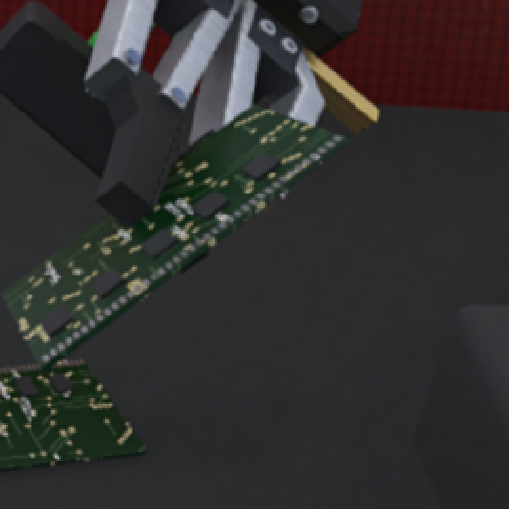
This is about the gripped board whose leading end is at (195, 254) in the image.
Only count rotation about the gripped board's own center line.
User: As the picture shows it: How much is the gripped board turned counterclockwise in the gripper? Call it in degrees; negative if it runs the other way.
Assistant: -13

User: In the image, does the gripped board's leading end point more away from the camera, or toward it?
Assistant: Toward
